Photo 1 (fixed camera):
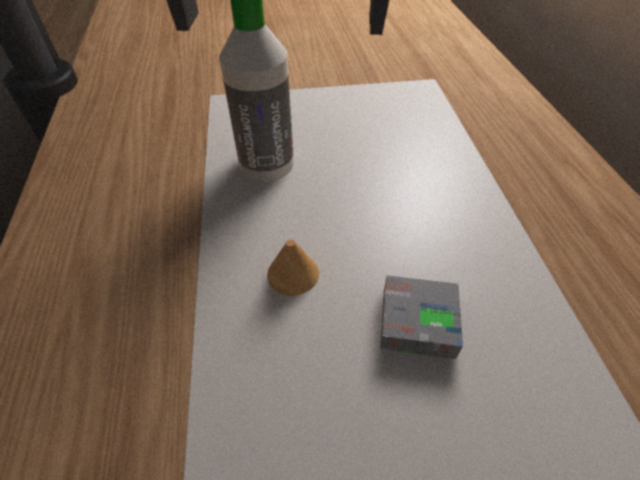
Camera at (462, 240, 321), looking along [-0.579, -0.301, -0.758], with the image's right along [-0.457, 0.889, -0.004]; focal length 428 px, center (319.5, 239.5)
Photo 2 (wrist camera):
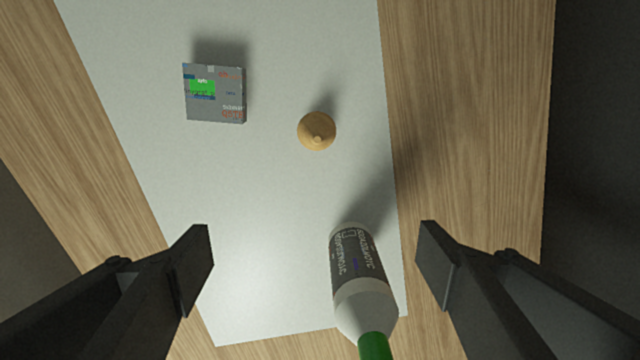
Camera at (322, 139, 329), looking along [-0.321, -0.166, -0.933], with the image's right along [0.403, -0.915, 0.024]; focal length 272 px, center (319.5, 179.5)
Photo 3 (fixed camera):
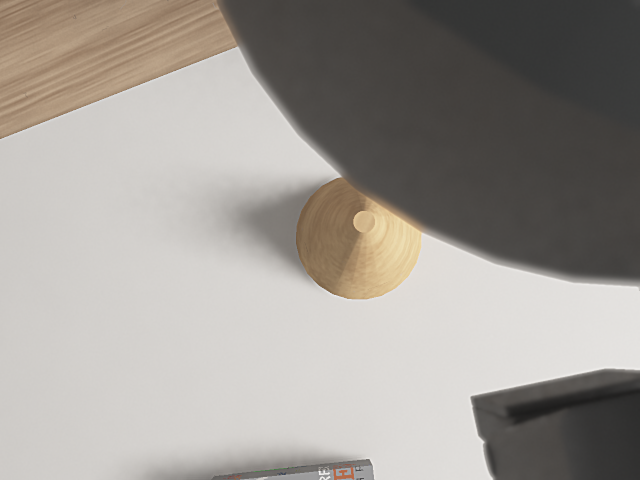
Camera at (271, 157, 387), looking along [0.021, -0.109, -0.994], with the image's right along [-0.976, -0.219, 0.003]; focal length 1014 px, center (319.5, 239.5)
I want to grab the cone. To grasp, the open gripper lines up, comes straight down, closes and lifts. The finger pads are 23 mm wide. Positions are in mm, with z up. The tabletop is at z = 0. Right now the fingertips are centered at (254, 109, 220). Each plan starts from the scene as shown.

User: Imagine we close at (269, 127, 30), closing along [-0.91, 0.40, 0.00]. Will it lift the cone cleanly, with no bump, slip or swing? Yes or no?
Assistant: No

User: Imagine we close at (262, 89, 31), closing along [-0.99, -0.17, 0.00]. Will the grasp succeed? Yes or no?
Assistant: No

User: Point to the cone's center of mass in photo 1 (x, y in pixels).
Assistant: (292, 265)

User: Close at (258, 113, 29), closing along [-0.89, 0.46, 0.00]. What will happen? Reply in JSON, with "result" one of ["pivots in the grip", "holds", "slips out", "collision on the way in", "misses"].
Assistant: {"result": "holds"}

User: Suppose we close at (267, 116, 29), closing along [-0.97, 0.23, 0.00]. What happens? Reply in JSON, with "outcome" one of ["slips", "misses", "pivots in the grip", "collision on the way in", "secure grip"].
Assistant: {"outcome": "secure grip"}

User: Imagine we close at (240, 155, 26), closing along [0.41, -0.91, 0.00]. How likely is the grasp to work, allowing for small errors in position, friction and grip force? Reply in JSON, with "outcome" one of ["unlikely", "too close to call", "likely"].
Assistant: {"outcome": "unlikely"}

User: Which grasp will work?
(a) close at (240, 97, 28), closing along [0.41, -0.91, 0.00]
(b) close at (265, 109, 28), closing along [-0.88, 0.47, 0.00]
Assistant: (b)

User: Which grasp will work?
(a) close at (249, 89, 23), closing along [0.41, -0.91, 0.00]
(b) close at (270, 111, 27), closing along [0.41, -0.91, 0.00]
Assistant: (b)

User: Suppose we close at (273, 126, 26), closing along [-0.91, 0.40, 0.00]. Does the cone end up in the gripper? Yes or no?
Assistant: No

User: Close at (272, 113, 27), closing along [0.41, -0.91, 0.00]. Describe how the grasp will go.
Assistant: It's held firmly, and lifts cleanly.

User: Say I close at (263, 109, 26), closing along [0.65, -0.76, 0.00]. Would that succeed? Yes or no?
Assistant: Yes
